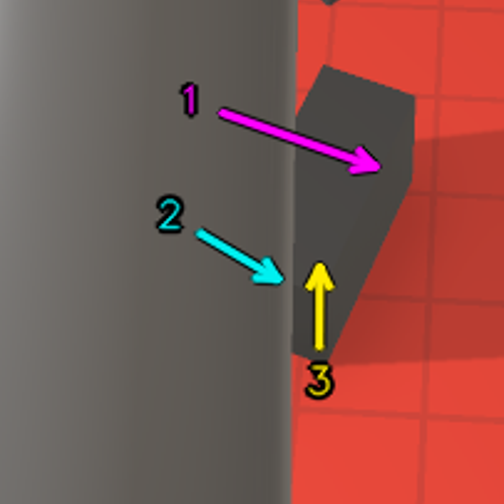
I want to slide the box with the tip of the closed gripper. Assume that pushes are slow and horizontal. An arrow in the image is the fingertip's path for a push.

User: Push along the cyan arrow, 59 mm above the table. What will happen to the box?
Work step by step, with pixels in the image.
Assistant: The push goes from [200, 233] to [278, 279].
In the image, it goes mostly right.
The center of mass is at [324, 215]. Projected to the push's height, it's at [323, 190].
The push's line passes below the center of mass.
Pushing right, below the center of mass, turns it counterclockwise.
Answer: It slides, and turns counterclockwise by about 30° (seen from above).
